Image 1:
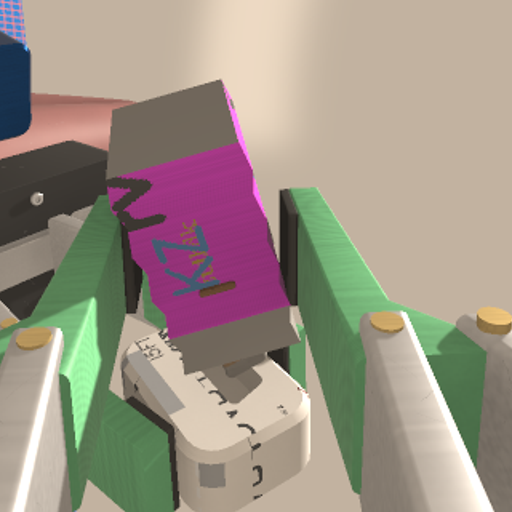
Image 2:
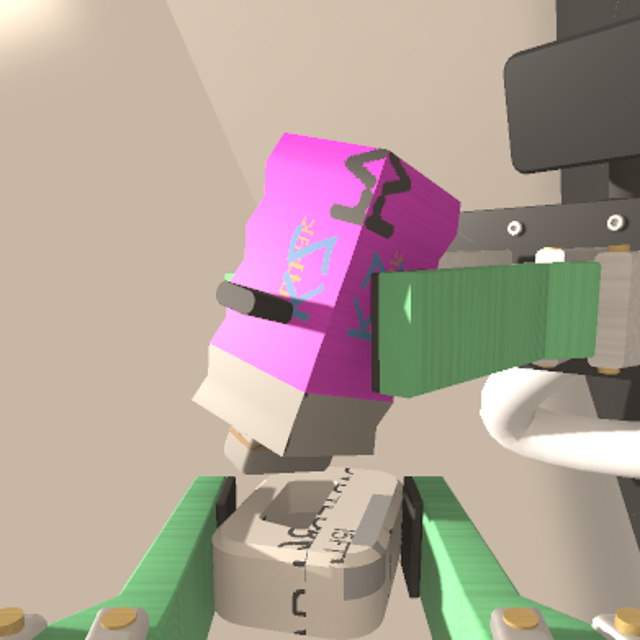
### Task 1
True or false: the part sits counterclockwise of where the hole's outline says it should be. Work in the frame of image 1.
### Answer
False.
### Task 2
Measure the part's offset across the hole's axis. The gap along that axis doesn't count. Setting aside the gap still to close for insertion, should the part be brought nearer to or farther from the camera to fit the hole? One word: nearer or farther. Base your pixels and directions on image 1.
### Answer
nearer
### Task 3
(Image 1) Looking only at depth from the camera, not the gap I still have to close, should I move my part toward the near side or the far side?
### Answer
Toward the near side.
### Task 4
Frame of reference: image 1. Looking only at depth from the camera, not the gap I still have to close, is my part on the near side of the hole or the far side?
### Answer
It's on the far side.
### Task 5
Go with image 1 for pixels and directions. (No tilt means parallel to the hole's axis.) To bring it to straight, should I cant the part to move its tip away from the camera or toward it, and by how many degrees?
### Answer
Tip toward the camera, 15°
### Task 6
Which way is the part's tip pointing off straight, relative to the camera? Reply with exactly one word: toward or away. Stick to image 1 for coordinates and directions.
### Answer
away
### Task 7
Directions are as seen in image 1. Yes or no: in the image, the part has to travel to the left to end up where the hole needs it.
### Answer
Yes
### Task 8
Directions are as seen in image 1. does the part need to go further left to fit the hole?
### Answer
yes
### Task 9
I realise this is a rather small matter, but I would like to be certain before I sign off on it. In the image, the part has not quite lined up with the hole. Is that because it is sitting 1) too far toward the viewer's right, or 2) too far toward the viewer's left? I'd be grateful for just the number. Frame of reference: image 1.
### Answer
1
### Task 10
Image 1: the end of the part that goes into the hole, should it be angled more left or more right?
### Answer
left
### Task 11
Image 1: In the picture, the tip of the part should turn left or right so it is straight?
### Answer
left
